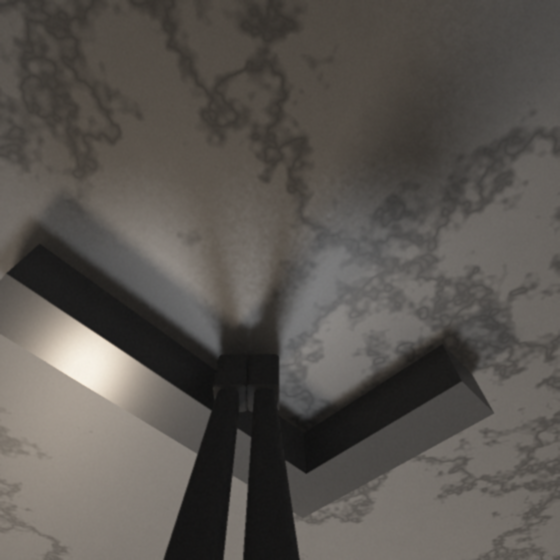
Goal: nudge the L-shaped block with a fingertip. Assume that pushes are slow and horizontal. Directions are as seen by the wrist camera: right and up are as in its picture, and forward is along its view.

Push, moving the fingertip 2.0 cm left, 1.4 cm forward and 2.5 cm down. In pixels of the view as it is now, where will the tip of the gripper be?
(197, 428)

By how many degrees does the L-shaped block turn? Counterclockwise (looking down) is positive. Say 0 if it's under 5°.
21
